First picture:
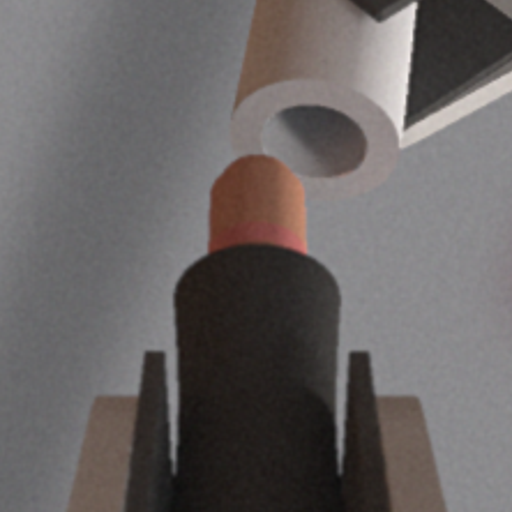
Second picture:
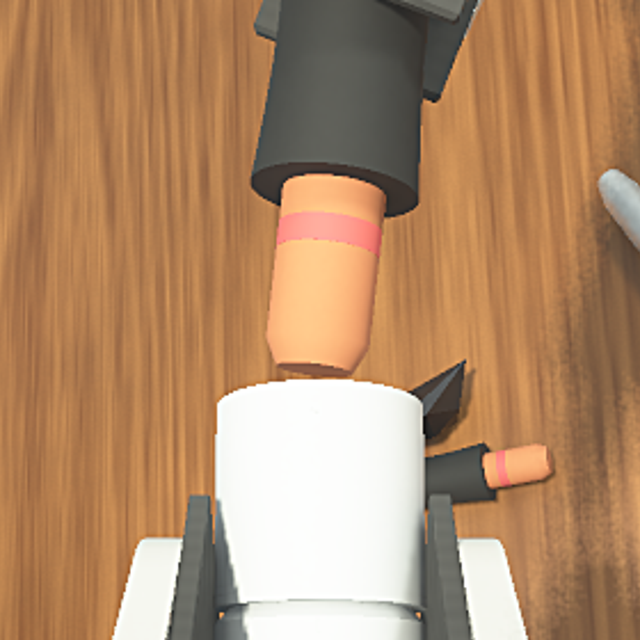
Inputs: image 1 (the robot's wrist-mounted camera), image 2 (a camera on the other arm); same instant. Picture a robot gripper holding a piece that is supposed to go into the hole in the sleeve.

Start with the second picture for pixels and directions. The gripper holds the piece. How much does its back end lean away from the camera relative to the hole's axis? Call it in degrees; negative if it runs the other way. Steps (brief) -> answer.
Tip at (314, 369)
30 mm back along its center line: (350, 47)
If it were straight, that would be at (314, 69)
The difference has a component of 26.6 px nearer to the camera
At about 6.16 px/mm, that's 26.6 / 6.16 = 4.3 mm
Its back end leans asin(4.3 / 30) = 8° that way, so its tip points further from the camera
=> -8
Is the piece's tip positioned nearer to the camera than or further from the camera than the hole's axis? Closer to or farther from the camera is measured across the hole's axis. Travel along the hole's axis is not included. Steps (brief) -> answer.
The second picture: tip at (314, 369), hole at (320, 410)
The first picture: tip at (257, 180), hole at (314, 144)
Let g be the gap along the axis, d the offset away from the second picture's camera, and s the offset to the right in the second picture
s ≈ -0.5 mm
In the second picture it looks 3.7 mm out along the axis: 0.96 g - 0.27 d = 3.7
In the first picture it looks -5.2 mm across the axis (right is positive): -1.0 d - 0.08 s = -5.2
Solving: g = 5.3 mm, d = 5.2 mm
=> Further
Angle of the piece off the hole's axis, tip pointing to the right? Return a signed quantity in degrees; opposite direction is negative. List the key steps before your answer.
Tip at (314, 369)
30 mm back along its center line: (350, 47)
If it were straight, that would be at (314, 69)
The difference has a component of 35.3 px to the right
At about 10.6 px/mm, that's 35.3 / 10.6 = 3.3 mm
Its back end leans asin(3.3 / 30) = 6° that way, so its tip points to the left
=> -6
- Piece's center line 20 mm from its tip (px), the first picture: (257, 331)
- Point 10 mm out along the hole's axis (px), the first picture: (302, 219)
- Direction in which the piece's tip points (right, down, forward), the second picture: [-0.11, 0.99, -0.01]
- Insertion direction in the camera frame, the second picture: [0.00, 0.99, -0.15]
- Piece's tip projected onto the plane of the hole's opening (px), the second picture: (314, 425)
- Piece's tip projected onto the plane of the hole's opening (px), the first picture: (264, 142)
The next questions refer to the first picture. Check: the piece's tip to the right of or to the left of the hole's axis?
Left
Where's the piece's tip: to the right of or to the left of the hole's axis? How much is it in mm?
5.1 mm left
